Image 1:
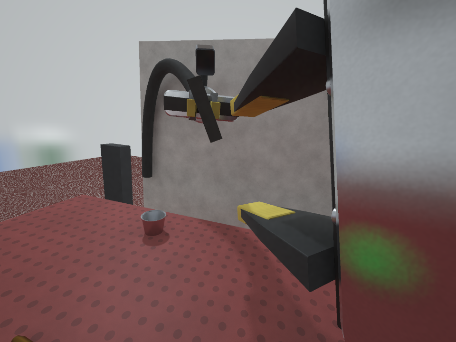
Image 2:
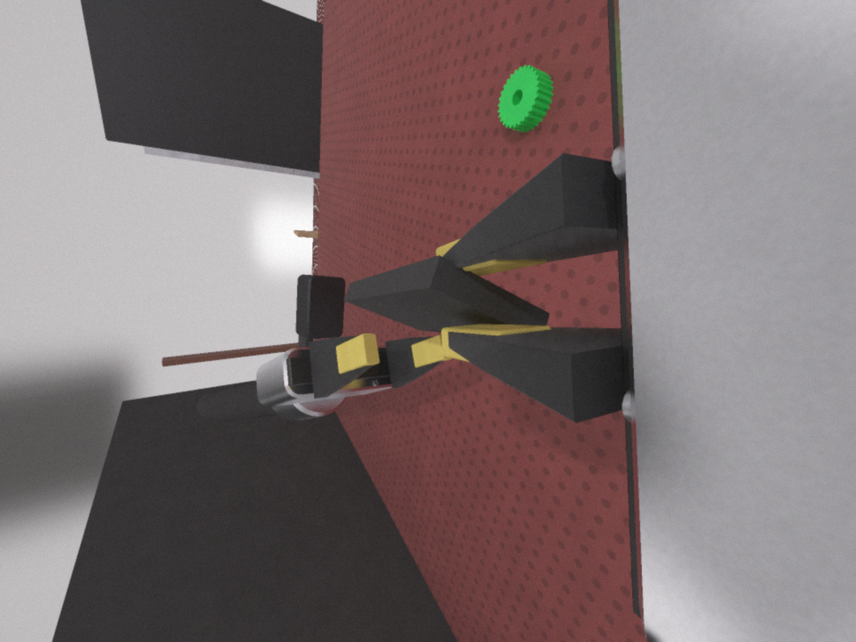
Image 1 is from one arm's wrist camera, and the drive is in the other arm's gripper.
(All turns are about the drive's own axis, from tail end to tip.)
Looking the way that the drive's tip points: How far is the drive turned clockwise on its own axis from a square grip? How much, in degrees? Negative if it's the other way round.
+24
